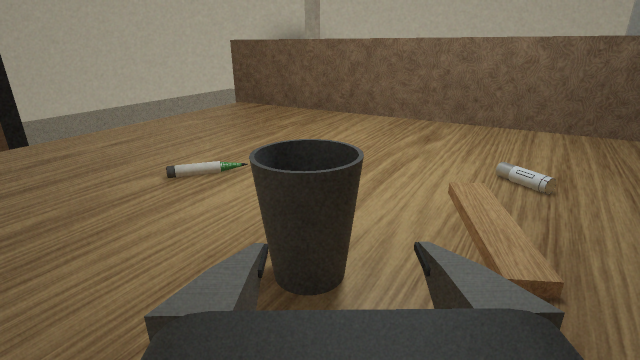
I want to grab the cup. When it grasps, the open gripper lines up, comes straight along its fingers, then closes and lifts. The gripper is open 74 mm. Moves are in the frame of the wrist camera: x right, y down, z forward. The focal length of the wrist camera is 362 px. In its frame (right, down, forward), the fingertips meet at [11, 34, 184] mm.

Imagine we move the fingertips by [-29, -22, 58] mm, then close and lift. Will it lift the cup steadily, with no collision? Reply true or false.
false

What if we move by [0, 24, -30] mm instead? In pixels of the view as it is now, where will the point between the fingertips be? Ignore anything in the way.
[345, 314]

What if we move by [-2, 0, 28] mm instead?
[334, 237]
